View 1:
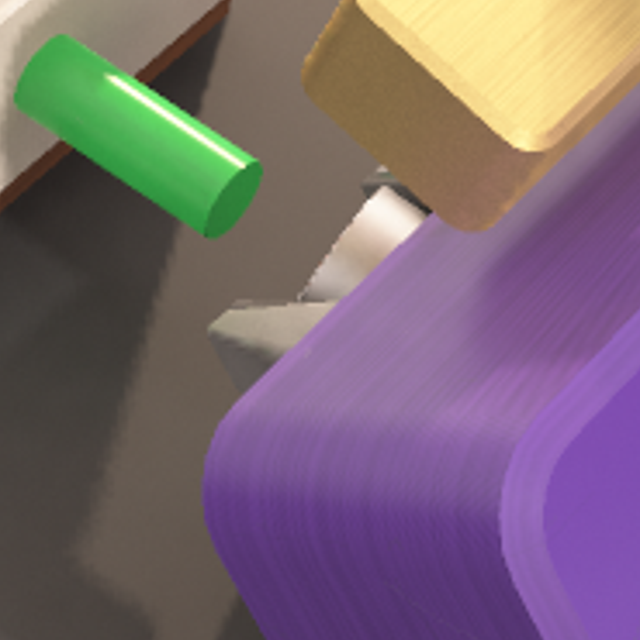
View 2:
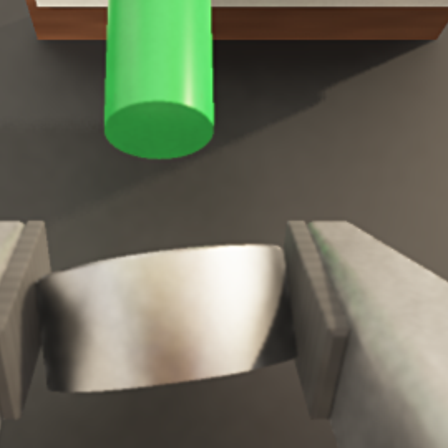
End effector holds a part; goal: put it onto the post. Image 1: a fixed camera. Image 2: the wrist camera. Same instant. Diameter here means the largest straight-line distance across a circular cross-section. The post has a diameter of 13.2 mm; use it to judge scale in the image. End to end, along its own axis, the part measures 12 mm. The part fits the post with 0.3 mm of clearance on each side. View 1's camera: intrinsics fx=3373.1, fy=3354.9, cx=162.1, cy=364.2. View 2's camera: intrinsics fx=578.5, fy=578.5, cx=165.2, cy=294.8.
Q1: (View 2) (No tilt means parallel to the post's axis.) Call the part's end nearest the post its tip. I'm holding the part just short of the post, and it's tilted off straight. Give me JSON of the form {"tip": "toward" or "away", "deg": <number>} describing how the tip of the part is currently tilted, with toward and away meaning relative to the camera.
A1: {"tip": "toward", "deg": 12}

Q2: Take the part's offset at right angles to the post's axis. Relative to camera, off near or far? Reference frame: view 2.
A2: Far

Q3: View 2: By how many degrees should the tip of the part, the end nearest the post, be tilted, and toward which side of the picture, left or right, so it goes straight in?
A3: 8° to the right

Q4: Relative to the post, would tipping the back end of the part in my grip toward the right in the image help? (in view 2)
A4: No
